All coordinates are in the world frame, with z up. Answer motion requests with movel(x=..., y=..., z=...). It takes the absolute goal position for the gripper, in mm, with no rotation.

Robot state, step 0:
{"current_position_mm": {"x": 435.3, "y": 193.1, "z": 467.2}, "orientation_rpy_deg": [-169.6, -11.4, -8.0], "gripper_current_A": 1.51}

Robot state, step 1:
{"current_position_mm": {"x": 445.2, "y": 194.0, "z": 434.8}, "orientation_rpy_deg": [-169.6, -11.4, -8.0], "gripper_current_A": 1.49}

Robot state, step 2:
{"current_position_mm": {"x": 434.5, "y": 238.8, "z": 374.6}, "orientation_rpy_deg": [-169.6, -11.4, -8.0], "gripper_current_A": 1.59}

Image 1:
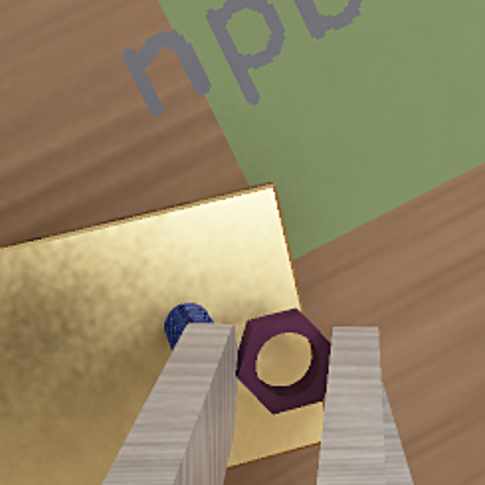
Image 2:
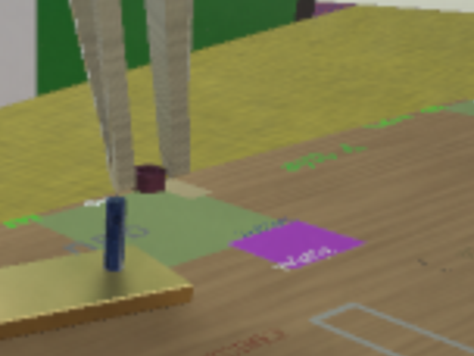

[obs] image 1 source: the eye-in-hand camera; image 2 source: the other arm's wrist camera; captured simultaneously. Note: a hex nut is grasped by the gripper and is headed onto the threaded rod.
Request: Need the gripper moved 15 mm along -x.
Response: movel(x=419.5, y=238.8, z=374.6)
